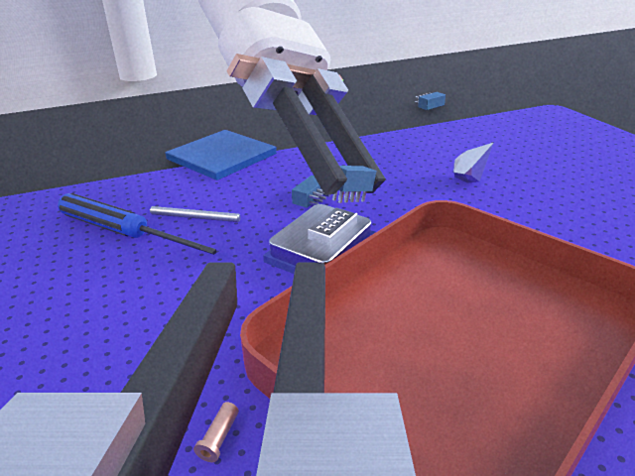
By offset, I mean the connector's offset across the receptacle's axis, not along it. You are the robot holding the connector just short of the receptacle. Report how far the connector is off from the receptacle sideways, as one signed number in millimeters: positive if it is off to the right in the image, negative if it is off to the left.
+9.2 mm

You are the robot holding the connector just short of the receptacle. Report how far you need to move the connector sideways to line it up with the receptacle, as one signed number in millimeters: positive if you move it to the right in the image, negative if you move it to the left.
-9.2 mm

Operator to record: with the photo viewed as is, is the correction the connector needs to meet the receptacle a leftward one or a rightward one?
Leftward

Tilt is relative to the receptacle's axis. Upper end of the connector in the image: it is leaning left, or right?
right

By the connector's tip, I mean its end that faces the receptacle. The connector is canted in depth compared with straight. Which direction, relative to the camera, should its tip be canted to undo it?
Away from the camera

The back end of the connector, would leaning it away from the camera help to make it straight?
No

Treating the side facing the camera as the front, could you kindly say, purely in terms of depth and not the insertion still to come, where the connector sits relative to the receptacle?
Behind it
